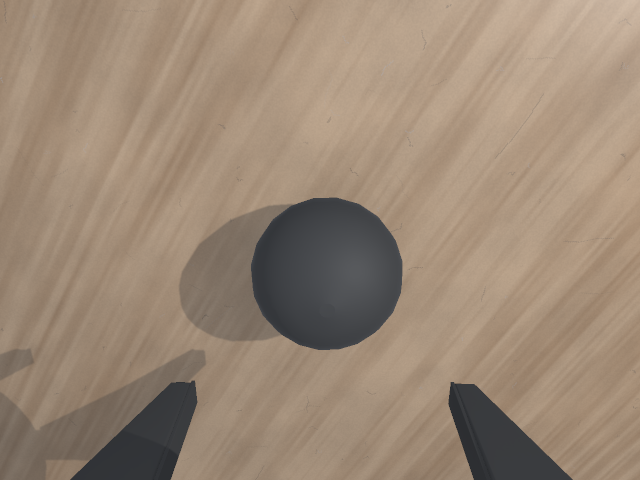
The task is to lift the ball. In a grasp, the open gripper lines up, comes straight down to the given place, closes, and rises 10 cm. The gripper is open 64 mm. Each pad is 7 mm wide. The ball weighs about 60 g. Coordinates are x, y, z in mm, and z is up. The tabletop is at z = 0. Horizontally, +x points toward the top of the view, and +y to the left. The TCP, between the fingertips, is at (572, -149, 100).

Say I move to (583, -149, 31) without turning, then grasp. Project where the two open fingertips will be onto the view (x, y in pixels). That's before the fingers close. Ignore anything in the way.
(237, 245) and (410, 246)

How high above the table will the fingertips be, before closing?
31 mm

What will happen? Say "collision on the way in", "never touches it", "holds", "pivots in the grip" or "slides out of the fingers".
holds
